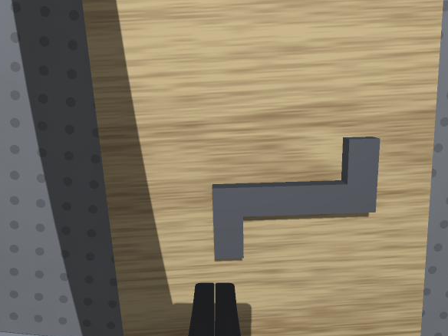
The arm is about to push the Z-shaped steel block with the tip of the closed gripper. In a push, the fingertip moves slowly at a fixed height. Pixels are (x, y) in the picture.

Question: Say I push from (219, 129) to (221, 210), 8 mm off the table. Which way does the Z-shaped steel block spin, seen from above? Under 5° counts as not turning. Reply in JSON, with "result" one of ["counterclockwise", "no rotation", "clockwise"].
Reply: {"result": "counterclockwise"}
